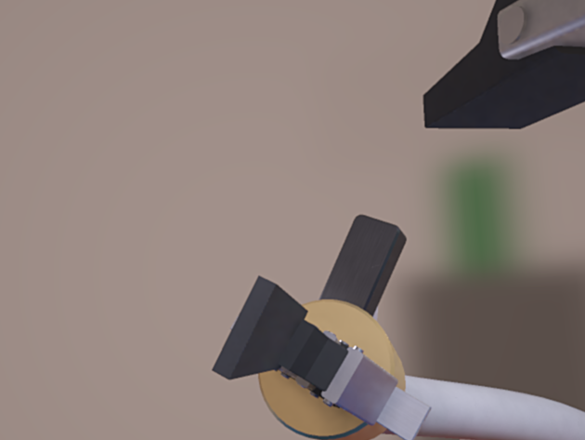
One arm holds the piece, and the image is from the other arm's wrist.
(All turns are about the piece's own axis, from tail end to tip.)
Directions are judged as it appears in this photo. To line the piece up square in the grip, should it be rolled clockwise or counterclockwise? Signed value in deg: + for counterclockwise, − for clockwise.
-3
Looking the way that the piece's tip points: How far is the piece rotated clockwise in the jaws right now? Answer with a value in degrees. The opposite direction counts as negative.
+3
